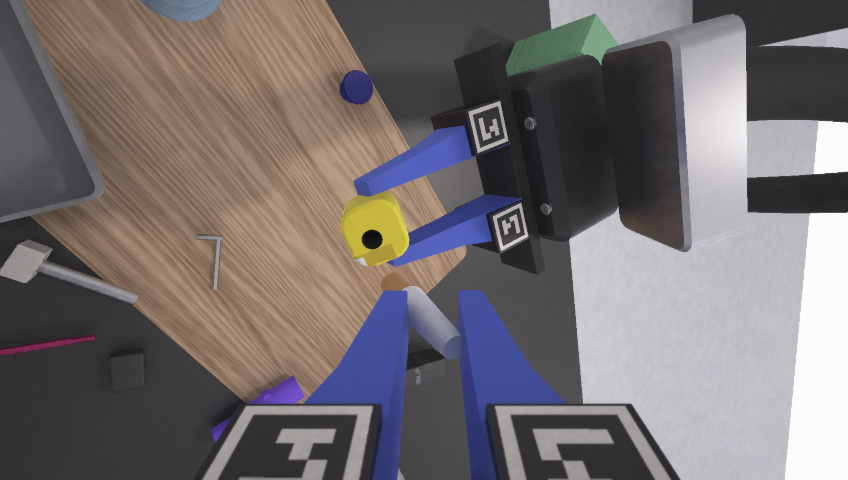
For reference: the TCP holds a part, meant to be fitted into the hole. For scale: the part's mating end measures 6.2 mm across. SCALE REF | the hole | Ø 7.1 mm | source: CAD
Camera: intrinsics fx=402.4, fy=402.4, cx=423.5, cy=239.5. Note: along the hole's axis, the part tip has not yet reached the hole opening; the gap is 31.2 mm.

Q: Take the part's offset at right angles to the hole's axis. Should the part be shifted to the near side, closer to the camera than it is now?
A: Yes

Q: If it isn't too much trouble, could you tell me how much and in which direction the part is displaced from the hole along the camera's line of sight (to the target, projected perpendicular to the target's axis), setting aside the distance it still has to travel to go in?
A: 0.9 mm away from the camera

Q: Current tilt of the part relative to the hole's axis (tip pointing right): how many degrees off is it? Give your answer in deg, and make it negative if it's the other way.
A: -22

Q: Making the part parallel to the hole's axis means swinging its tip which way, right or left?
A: Right

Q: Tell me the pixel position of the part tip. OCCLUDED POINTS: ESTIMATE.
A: [391, 282]

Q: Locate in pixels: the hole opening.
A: [372, 239]

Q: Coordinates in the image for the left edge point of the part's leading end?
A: [380, 285]

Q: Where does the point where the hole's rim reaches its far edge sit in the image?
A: [372, 249]

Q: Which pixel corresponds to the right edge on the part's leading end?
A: [401, 280]

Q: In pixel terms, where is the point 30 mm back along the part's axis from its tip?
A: [451, 344]

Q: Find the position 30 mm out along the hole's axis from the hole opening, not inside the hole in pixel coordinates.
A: [371, 278]

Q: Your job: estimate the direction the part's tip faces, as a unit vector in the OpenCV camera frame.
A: [-0.48, -0.33, 0.81]

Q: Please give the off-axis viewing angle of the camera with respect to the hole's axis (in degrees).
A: 20°

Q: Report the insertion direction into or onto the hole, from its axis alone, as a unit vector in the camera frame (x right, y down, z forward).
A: [-0.11, -0.35, 0.93]

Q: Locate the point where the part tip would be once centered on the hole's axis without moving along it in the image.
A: [371, 280]

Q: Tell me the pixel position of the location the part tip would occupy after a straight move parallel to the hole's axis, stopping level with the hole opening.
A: [387, 241]

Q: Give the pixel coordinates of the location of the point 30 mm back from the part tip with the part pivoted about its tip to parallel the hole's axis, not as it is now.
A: [396, 350]
